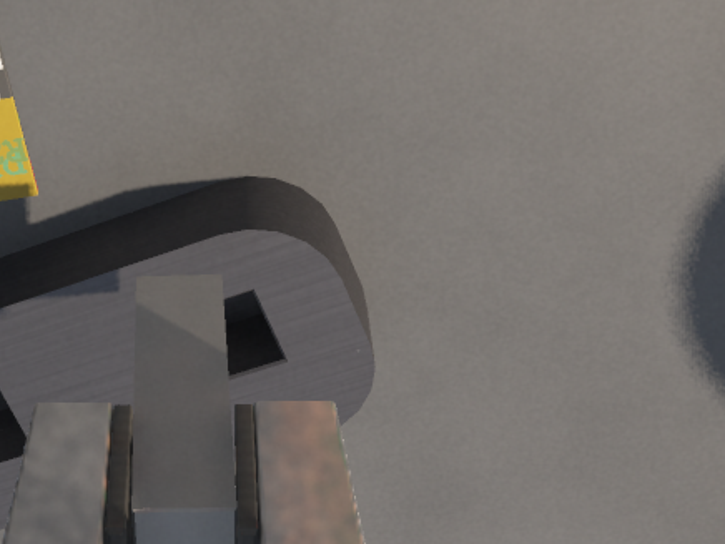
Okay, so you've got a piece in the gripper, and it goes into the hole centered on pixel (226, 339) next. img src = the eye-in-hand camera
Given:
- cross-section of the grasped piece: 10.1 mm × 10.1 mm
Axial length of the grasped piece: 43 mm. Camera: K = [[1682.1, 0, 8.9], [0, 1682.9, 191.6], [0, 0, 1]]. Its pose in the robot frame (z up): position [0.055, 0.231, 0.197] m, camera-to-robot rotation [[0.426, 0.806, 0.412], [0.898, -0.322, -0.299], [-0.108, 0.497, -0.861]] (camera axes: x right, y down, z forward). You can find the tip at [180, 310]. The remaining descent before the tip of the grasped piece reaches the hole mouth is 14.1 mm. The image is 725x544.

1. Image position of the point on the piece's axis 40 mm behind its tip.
[185, 528]
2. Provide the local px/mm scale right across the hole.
7.7
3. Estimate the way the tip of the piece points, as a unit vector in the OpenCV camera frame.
[0.08, -0.48, 0.87]
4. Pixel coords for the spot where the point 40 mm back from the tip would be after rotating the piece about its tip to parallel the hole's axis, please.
[172, 533]
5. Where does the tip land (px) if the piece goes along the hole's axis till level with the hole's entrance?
[182, 248]
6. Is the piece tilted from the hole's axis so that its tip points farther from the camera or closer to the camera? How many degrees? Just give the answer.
Farther, 1°
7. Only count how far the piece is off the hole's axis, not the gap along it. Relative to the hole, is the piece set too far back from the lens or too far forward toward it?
Too far forward toward the lens, 14.0 mm.
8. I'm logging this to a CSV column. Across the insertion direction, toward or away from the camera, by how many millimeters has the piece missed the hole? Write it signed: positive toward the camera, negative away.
14.0
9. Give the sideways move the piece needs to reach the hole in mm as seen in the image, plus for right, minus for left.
+5.9 mm
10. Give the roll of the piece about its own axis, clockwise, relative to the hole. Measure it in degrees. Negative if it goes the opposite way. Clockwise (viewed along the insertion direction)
21
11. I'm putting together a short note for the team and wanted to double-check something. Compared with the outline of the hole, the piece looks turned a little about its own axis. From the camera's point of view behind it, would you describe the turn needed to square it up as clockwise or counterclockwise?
Counterclockwise
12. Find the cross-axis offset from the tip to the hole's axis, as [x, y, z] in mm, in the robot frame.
[15.1, 0.0, 0.0]
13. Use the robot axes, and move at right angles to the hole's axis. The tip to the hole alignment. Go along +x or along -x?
+x
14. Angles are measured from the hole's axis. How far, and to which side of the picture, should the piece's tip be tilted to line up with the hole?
2° to the right
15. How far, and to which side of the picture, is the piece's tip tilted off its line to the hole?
2° to the left
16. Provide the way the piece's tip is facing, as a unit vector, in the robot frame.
[0.00, -0.04, -1.00]
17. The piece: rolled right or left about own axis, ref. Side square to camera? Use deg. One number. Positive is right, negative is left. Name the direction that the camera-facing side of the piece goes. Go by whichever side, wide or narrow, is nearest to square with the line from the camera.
-1
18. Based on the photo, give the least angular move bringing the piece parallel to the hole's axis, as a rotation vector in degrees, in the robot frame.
[2, 0, 0]
